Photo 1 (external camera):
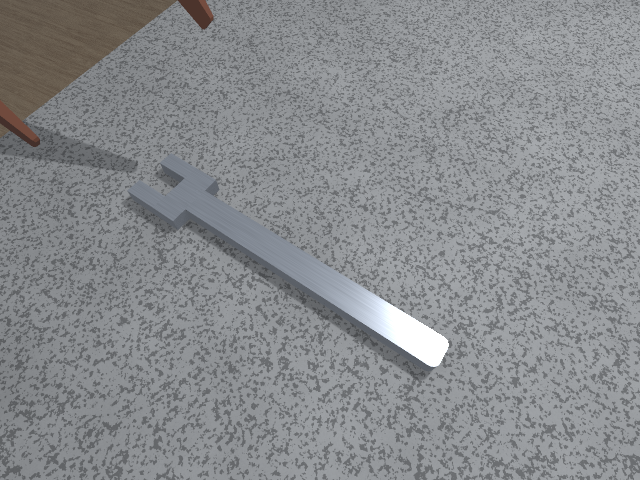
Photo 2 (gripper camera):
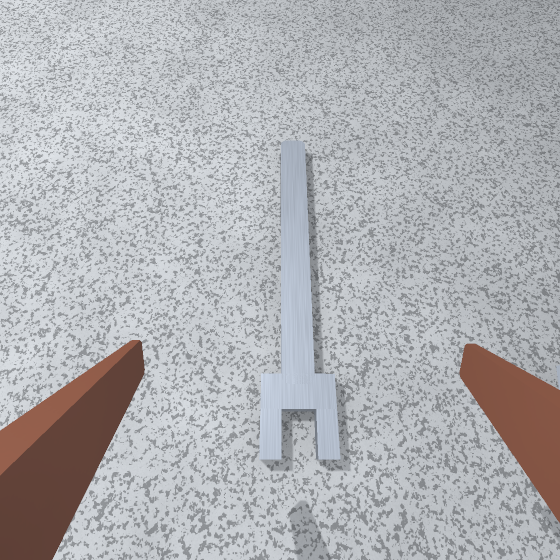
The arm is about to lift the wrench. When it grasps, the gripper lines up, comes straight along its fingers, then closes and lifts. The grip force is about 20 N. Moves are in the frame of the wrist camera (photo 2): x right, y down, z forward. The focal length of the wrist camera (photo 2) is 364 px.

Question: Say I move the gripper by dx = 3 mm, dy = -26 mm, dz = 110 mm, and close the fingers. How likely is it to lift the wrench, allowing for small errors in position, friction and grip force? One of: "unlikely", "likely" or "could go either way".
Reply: likely

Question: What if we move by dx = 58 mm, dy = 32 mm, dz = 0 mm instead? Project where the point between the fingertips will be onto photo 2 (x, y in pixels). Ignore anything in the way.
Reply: (479, 455)

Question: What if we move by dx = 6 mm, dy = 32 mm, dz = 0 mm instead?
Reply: (321, 455)

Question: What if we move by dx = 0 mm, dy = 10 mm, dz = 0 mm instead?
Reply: (303, 388)
